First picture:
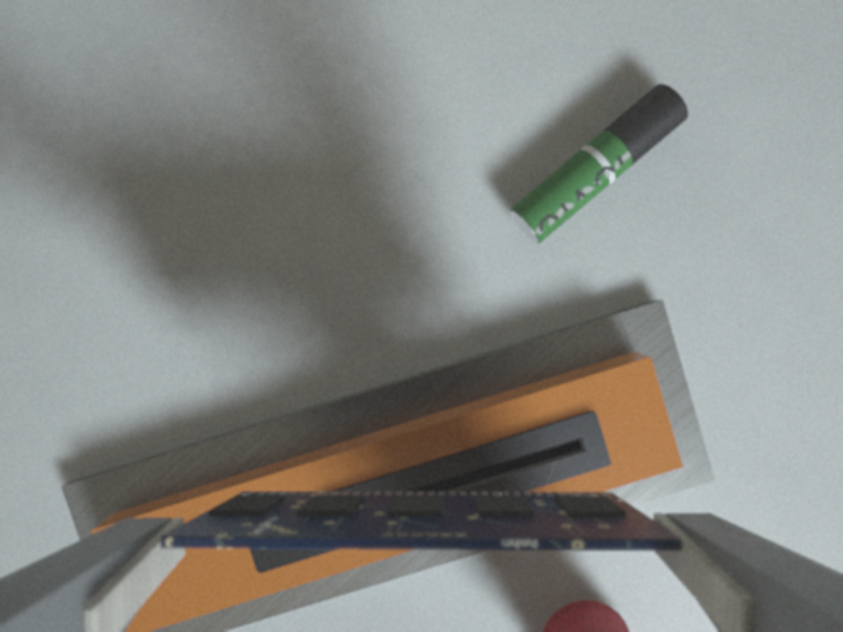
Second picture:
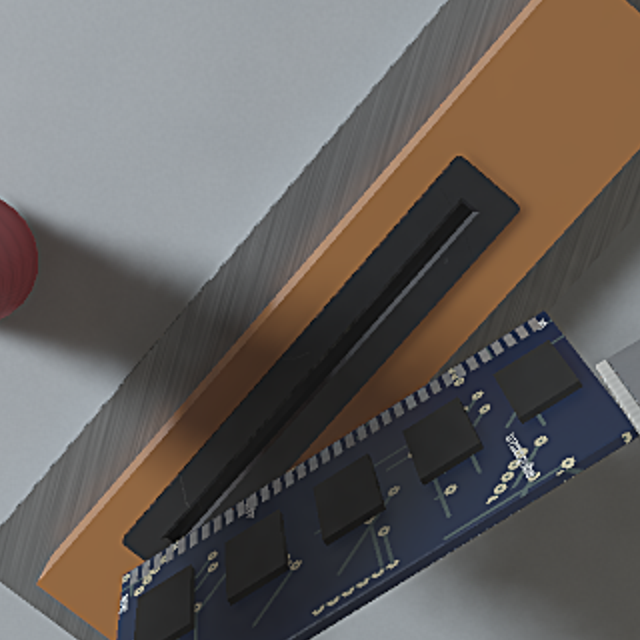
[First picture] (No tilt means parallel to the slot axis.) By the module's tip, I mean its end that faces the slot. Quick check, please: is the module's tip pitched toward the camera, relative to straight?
No
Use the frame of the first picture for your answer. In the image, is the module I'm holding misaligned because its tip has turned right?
Yes
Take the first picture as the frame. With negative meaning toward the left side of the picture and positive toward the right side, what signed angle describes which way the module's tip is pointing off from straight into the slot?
+2°
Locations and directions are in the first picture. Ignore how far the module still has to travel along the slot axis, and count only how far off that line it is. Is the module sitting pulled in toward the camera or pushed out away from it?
Pulled in toward the camera, 5 mm.
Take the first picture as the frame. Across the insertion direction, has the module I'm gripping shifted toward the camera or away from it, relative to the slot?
It has shifted toward the camera.
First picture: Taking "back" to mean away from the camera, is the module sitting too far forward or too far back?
too far forward
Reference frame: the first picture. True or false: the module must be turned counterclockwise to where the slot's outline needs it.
True
